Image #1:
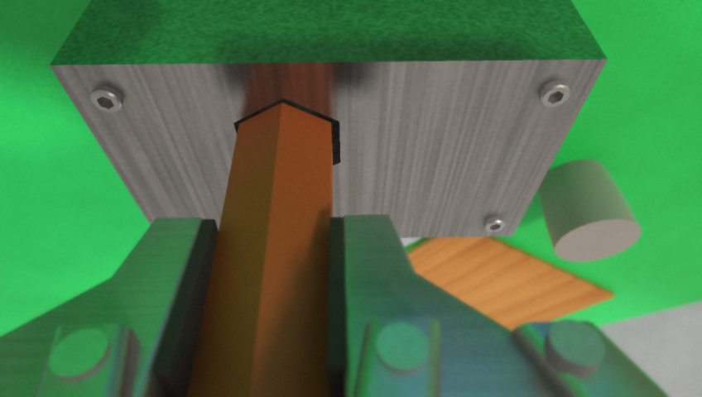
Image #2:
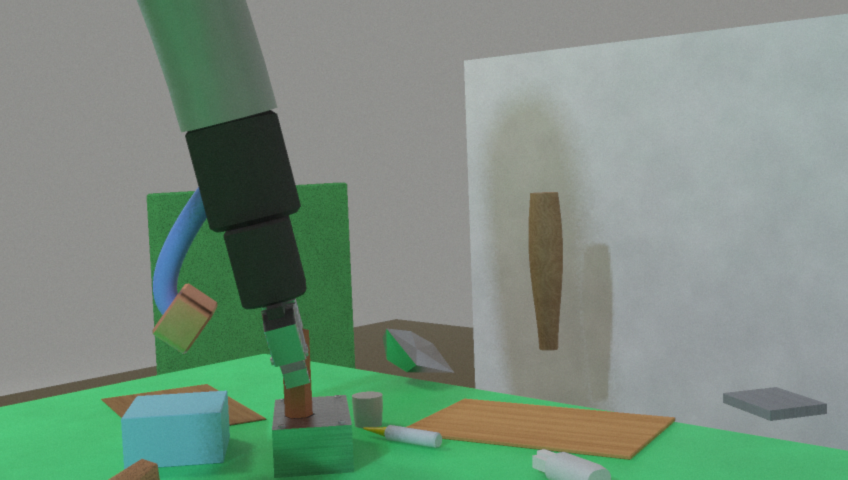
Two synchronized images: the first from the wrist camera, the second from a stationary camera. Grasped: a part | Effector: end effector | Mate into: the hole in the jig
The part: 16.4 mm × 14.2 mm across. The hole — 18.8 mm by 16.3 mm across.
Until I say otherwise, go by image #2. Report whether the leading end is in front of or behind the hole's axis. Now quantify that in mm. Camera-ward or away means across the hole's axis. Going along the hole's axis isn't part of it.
0 mm
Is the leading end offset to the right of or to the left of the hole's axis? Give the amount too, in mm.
1 mm left
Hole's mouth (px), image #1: (289, 143)
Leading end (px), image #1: (288, 142)
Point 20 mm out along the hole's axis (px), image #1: (280, 249)
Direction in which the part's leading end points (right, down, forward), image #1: [-0.02, -0.79, 0.61]
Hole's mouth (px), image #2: (299, 415)
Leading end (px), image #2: (298, 414)
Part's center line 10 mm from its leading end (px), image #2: (298, 398)
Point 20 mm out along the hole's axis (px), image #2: (298, 381)
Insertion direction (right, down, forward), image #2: [0.04, 1.00, 0.08]
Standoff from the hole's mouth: 0 mm
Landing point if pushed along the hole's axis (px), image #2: (298, 415)
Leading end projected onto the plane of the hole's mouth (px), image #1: (288, 141)
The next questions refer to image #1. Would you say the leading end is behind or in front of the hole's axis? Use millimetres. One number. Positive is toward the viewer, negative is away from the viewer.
0
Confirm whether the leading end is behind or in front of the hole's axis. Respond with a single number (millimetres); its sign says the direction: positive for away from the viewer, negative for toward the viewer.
0
